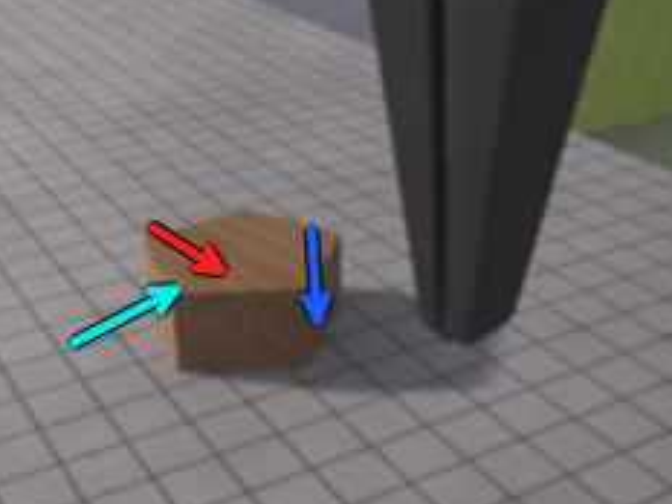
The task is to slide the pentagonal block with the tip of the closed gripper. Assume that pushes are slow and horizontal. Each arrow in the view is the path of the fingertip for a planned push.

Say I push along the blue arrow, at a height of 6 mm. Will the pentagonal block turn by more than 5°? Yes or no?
Yes

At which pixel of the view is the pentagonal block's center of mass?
[244, 289]

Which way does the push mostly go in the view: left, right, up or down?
down

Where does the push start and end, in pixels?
From [311, 230] to [317, 319]
